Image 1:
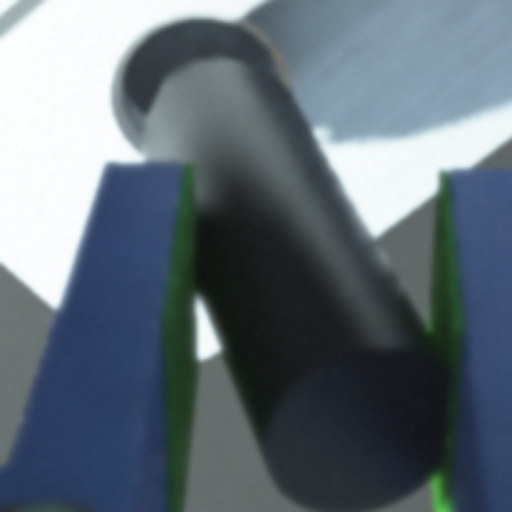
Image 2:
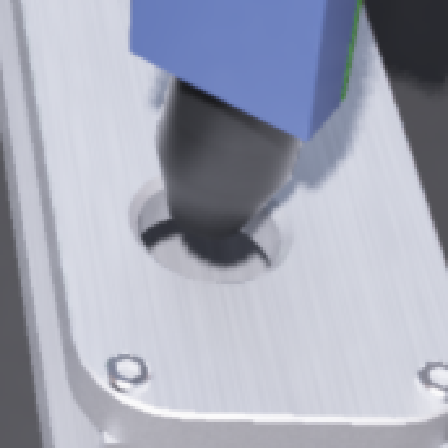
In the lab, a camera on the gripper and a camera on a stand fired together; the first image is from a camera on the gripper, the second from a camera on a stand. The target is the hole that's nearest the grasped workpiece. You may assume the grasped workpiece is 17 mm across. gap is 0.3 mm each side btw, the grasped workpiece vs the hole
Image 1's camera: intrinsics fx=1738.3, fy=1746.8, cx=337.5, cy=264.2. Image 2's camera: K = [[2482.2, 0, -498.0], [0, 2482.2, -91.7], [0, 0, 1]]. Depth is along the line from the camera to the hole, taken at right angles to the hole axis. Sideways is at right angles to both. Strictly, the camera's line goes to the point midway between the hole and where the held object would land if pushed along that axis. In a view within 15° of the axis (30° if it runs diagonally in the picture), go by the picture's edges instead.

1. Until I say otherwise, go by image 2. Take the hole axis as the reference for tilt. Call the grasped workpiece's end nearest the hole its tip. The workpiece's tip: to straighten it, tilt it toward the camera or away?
Away, by 9°.
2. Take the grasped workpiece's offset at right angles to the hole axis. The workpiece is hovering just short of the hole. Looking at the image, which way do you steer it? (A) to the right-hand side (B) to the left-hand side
A
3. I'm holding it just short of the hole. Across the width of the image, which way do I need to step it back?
To the right.
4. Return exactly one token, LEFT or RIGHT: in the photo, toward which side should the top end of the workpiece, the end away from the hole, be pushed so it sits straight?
LEFT
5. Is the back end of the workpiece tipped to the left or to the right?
right
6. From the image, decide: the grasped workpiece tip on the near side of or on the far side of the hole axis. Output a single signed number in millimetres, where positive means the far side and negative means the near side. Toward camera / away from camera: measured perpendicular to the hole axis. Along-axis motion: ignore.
0.3
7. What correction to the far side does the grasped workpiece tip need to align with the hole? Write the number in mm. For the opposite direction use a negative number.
-0.3
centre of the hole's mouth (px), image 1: (201,95)
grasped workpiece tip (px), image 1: (201,92)
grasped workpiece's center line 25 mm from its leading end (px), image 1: (257,208)
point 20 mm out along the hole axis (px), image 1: (212,188)
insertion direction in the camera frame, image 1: [-0.12, -0.54, 0.83]
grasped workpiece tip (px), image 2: (204,216)
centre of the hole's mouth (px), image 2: (210,224)
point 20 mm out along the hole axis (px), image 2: (233,108)
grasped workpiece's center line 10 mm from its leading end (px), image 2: (223,153)
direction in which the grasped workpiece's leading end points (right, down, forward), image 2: [-0.08, 0.85, 0.52]
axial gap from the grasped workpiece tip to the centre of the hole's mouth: 0.9 mm
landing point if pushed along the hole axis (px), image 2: (203,221)
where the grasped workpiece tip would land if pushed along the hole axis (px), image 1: (200,88)
